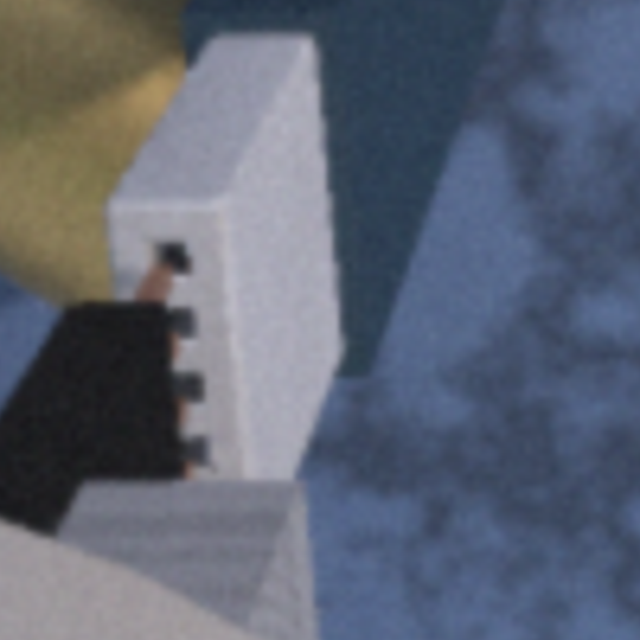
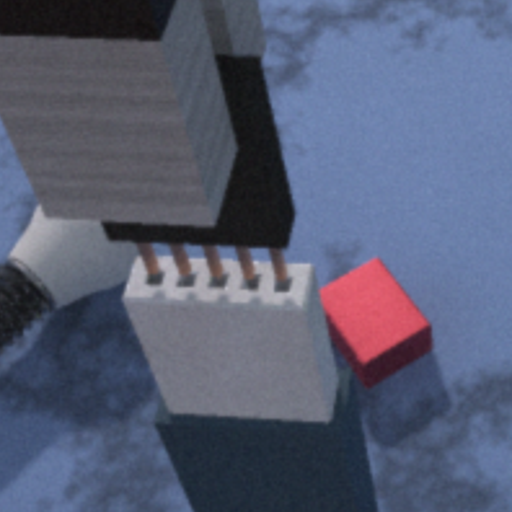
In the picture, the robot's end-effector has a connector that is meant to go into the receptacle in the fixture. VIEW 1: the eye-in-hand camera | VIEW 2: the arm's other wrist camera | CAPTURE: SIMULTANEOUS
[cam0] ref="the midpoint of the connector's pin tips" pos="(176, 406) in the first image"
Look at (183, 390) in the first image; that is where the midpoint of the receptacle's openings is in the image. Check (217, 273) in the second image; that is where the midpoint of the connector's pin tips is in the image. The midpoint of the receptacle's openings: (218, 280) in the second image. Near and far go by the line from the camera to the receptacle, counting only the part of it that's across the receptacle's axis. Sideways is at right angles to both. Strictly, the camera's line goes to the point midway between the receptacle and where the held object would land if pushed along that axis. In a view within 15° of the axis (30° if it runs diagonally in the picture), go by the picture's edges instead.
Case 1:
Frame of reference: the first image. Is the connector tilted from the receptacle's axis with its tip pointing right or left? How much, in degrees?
0 deg
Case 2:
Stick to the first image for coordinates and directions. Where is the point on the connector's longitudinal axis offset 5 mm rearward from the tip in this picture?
(153, 453)
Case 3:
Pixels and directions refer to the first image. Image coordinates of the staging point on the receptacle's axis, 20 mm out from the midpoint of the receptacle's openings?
(80, 600)
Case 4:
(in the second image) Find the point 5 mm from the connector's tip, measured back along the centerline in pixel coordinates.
(208, 245)
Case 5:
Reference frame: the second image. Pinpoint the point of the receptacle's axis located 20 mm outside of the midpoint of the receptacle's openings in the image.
(181, 160)
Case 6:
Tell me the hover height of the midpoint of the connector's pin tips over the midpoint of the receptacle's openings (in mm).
1 mm
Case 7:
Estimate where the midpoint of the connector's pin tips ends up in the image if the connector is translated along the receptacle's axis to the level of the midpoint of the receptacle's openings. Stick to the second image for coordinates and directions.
(220, 280)
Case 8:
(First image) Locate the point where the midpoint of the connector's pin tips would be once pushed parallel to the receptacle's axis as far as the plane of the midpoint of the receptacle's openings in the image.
(183, 393)
